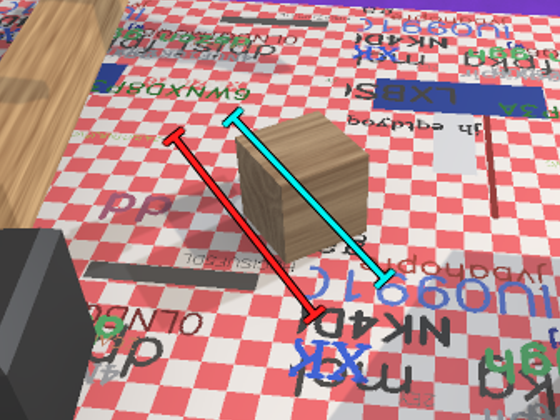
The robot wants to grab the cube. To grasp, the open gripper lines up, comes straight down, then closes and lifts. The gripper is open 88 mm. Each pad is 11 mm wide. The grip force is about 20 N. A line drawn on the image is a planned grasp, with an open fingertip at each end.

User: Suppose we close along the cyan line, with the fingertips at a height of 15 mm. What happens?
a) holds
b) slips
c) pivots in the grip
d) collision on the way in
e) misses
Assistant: a
